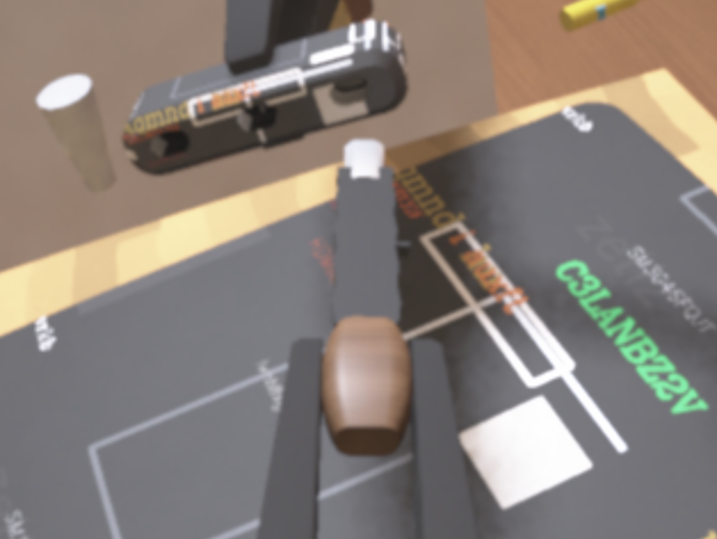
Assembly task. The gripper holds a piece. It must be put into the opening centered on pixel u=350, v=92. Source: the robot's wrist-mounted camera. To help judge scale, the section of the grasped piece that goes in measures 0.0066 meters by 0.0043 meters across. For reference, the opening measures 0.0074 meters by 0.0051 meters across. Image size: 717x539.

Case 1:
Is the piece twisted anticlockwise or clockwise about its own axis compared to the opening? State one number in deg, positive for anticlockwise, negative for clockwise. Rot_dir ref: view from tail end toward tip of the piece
-18
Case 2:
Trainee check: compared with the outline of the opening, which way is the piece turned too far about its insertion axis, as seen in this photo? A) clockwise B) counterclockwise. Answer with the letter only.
A
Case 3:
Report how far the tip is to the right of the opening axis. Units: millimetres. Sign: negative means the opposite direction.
2.7
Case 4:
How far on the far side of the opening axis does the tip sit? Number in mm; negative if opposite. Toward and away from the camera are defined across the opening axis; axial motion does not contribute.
7.3
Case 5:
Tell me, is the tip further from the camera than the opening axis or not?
yes
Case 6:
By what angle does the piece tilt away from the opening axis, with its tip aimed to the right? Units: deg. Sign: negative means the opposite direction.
-1
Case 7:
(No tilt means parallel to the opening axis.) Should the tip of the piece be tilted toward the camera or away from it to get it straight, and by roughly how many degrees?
Away from the camera, 6°
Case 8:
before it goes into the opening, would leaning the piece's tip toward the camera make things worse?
yes
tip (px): [364, 149]
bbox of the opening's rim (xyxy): [329, 77, 370, 106]
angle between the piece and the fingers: 0°
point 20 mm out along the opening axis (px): [348, 143]
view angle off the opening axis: 24°
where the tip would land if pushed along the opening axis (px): [364, 128]
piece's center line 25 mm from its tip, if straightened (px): [364, 225]
